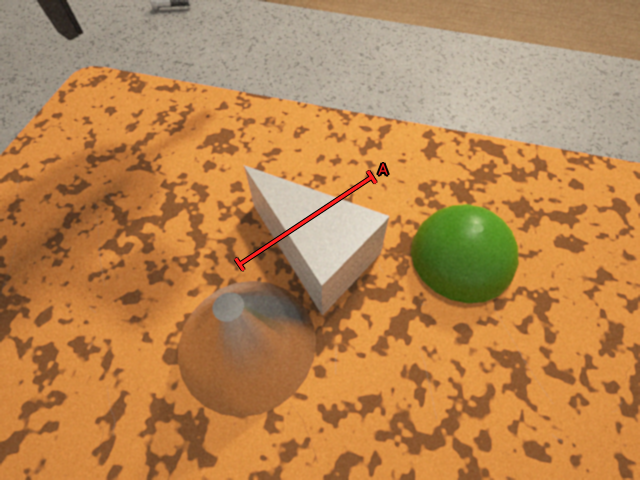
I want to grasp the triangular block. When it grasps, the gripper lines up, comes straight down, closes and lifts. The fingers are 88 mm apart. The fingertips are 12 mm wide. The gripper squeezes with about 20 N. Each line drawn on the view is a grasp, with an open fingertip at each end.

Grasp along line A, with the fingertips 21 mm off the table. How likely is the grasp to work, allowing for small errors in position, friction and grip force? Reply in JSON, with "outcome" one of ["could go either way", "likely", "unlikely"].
{"outcome": "likely"}
